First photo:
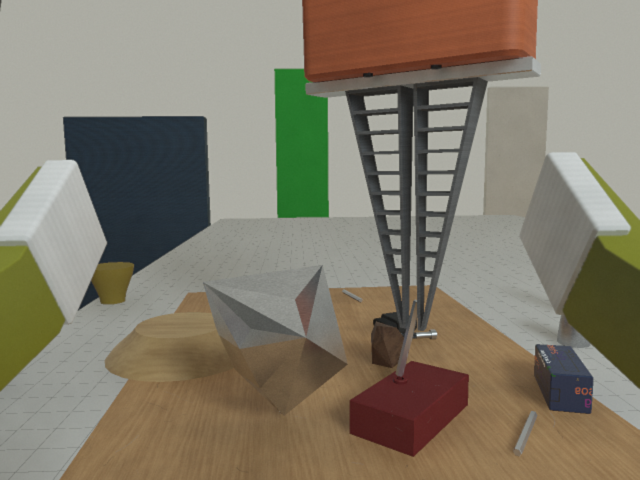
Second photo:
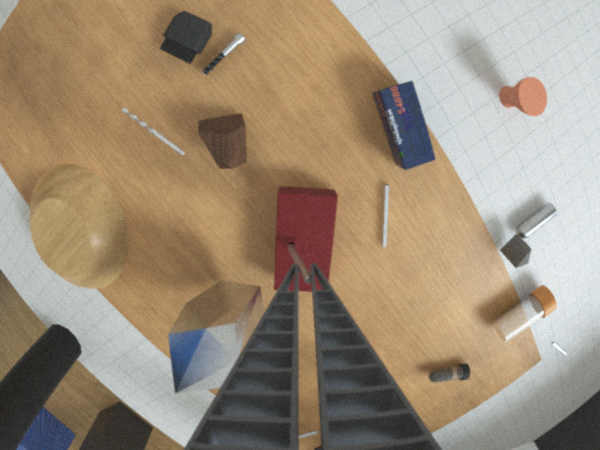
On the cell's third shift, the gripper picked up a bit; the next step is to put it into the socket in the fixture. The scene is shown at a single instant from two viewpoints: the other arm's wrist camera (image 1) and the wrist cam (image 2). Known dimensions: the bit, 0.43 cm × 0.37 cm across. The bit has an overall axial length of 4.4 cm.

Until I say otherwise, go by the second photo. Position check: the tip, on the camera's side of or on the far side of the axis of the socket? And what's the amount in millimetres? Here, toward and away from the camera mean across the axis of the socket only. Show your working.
The second photo: tip at (290, 246), socket at (291, 244)
The first photo: tip at (399, 374), socket at (400, 378)
Let g be the gap along the axis, d the offset away from the second photo's camera, and s the offset to the right in the second photo
s ≈ -0.5 mm
In the second photo it looks 1.2 mm out along the axis: 0.38 g + 0.93 d = 1.2
In the first photo it looks 1.9 mm out along the axis: 0.92 g - 0.34 d - 0.18 s = 1.9
Solving: g = 2.1 mm, d = 0.4 mm
Answer: far side, 0.4 mm
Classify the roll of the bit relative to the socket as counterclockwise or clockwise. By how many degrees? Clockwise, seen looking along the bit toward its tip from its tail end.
Hard to tell from this view: probably between 15 degrees clockwise and 22 degrees counterclockwise. I'd look again from closer, or from another side.
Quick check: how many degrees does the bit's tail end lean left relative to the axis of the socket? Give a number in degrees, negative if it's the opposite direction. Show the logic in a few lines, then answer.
Tip at (290, 246)
30 mm back along its center line: (302, 268)
If it were straight, that would be at (289, 268)
The difference has a component of 12.9 px right
At about 1.86 px/mm, that's 12.9 / 1.86 = 6.9 mm
Its tail end leans asin(6.9 / 30) = 13° that way, so its tip points left
Answer: -13
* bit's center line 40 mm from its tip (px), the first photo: (415, 308)
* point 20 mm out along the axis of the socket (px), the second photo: (290, 257)
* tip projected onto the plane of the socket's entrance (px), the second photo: (290, 245)
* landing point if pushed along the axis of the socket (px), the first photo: (399, 378)
